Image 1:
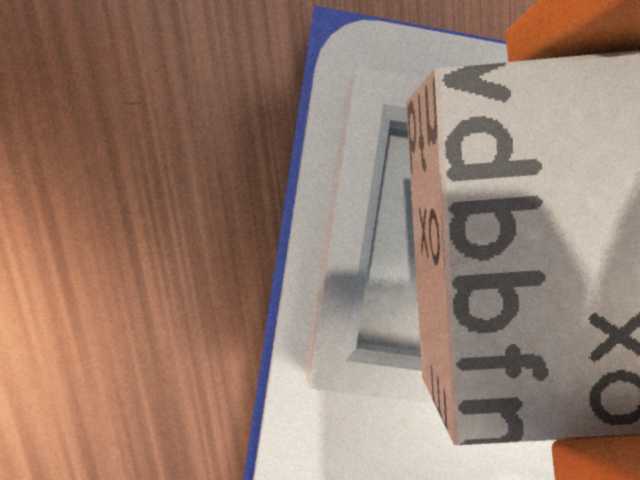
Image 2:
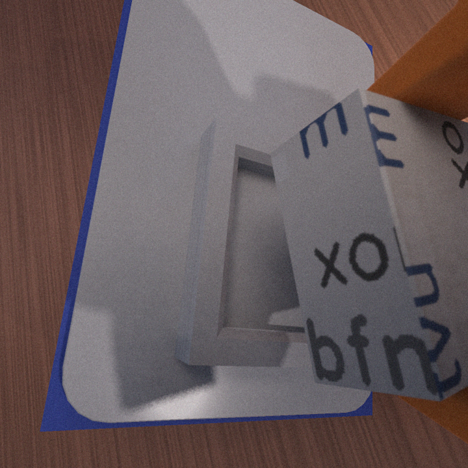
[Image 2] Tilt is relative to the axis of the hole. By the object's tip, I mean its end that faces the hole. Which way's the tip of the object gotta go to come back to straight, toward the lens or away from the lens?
Away

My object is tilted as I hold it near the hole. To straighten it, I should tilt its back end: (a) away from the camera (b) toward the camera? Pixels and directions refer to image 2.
b

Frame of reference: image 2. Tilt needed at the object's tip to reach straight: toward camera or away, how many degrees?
Away, 7°

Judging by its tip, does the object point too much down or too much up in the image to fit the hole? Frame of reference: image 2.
down

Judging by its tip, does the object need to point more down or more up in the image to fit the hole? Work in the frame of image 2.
up

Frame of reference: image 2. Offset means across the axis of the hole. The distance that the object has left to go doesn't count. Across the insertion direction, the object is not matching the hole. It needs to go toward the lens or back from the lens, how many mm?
Back from the lens, 1.6 mm.

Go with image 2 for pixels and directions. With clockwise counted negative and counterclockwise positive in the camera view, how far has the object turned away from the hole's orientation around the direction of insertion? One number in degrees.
+13°

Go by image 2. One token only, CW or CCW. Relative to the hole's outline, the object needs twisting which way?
CW

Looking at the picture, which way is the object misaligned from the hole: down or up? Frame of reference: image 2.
Down

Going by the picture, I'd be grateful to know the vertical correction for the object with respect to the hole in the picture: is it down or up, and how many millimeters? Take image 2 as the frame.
Up, 2.9 mm

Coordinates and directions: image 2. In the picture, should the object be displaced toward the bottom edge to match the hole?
No
